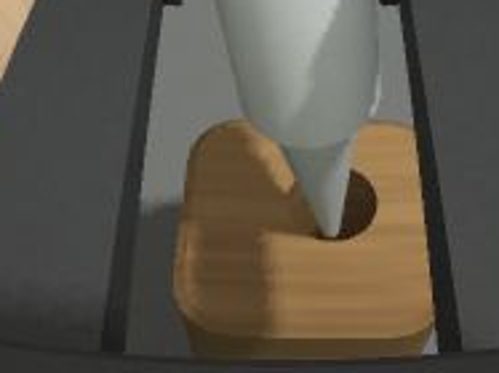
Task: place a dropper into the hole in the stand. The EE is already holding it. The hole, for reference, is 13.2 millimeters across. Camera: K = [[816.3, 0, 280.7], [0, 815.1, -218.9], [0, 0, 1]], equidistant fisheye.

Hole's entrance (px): [332, 202]
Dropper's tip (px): [330, 230]
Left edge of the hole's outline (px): [287, 197]
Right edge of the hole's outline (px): [377, 205]
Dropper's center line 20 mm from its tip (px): [319, 157]
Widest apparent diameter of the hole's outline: 91 px
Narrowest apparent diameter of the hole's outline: 76 px
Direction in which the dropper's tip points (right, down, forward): [0.11, 0.86, 0.50]
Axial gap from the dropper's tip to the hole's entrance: 1.3 mm
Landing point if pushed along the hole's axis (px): [330, 234]
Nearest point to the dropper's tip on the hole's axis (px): [332, 198]
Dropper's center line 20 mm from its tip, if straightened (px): [338, 161]
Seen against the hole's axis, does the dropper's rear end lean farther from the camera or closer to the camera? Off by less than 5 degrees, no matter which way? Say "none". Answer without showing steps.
none
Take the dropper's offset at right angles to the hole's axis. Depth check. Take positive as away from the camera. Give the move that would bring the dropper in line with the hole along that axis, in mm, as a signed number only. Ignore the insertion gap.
+5.4
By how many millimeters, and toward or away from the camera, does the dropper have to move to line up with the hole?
5.4 mm away from the camera.
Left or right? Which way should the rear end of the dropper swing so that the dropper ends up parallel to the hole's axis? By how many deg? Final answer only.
7 degrees right
